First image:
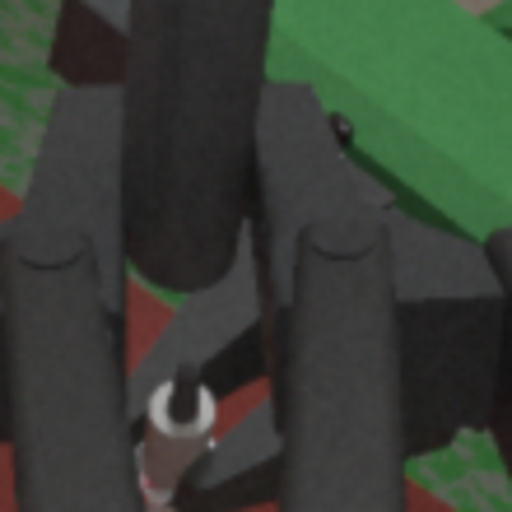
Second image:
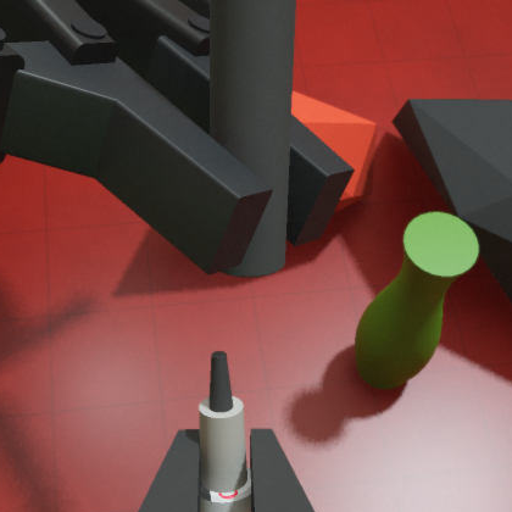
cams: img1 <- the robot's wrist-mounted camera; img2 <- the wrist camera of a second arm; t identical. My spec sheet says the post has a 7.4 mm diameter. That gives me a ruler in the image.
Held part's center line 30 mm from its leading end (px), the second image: (252, 34)
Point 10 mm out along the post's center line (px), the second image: (216, 292)
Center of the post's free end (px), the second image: (218, 354)
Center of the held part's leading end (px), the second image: (247, 262)
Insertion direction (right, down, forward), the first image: [-0.07, 0.59, 0.80]

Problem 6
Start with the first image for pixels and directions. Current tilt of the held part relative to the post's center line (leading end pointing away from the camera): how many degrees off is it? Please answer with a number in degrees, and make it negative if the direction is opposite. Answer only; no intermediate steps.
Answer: -3

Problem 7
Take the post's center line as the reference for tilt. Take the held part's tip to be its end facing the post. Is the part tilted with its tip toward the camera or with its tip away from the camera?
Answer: It's tilted 3° with its tip toward the camera.
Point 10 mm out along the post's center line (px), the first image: (196, 319)
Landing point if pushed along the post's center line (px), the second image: (249, 360)

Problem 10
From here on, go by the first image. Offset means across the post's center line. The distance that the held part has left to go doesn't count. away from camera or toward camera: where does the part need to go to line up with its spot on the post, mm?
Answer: toward camera, 4.3 mm

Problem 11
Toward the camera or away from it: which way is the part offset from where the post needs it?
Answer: Away
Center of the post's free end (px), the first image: (188, 369)
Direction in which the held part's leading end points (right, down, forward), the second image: [-0.02, 0.89, 0.45]
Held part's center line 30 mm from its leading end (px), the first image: (204, 26)
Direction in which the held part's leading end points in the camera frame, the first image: [-0.06, 0.63, 0.77]
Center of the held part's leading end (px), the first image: (181, 248)
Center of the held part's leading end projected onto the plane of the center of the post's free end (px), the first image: (171, 329)

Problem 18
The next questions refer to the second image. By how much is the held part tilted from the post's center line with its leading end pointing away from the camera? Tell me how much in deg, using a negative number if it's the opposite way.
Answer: +1

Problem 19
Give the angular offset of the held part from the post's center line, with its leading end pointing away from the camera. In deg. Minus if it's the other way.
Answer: +1

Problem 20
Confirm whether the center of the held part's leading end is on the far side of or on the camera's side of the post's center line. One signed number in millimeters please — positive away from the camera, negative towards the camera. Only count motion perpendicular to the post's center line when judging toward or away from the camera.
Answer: -2.0

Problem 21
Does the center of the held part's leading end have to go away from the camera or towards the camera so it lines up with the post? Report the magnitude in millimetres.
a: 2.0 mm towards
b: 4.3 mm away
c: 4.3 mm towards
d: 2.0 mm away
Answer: d
